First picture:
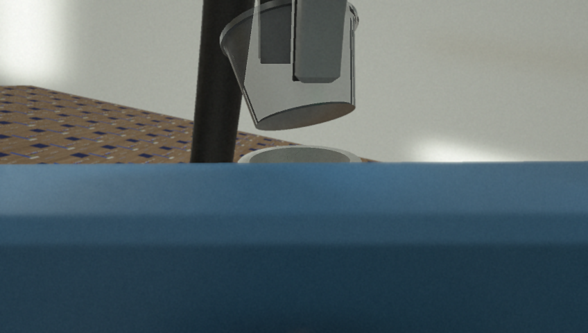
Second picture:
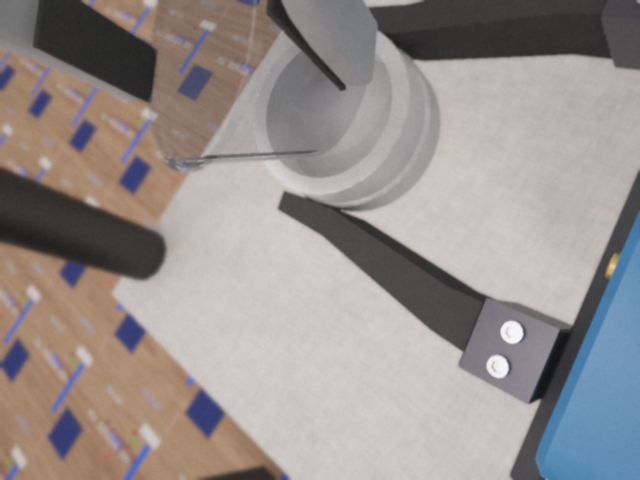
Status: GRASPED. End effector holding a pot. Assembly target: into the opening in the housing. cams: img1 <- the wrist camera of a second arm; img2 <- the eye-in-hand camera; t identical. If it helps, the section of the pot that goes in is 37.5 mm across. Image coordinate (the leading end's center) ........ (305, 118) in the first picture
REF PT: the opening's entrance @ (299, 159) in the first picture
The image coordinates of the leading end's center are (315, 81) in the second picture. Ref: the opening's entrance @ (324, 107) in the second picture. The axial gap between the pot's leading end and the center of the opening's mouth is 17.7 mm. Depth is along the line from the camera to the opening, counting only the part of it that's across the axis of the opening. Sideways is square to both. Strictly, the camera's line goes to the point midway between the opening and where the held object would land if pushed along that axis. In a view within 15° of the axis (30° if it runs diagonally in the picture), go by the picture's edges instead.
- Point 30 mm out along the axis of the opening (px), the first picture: (299, 83)
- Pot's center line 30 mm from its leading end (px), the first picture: (290, 40)
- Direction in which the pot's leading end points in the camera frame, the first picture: [0.18, 0.98, -0.06]
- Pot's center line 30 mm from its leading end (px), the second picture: (202, 47)
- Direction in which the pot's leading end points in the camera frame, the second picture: [0.78, 0.03, 0.62]
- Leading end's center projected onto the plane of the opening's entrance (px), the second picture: (347, 105)
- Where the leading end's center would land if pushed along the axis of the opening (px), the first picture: (305, 164)
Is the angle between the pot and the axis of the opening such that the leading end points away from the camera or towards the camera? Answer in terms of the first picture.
Towards
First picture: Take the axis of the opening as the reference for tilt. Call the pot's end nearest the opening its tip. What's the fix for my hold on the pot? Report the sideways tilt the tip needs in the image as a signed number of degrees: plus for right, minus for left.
-11°
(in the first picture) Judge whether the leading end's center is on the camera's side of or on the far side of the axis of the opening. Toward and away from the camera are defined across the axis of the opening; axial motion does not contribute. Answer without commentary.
Camera's side
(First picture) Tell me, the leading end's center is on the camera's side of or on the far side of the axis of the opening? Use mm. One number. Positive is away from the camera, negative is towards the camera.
-6.6
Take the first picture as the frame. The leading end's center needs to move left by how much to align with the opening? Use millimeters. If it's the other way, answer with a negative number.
+2.2
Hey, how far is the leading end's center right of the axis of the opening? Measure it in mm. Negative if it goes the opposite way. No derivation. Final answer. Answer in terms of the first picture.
+2.2
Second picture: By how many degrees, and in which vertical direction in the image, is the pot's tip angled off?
16° up
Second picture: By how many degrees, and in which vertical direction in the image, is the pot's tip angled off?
16° up
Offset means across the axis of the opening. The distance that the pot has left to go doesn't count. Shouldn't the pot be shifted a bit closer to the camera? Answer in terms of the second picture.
No
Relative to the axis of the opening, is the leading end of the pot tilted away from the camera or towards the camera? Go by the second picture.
Towards
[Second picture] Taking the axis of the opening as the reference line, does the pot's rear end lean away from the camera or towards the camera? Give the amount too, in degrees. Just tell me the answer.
Away, 16 degrees
